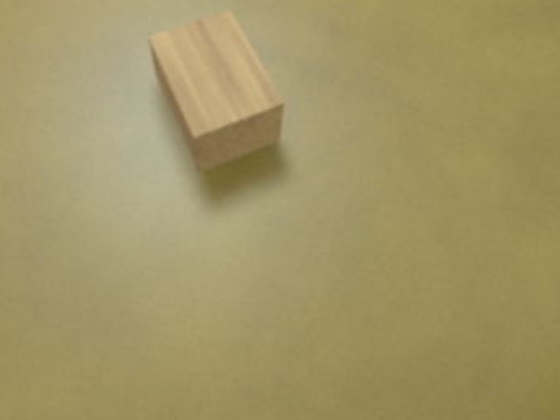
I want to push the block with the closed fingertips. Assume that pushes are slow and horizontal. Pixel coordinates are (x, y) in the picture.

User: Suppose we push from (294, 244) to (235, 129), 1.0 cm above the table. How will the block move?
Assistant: It slides along with almost no turn.
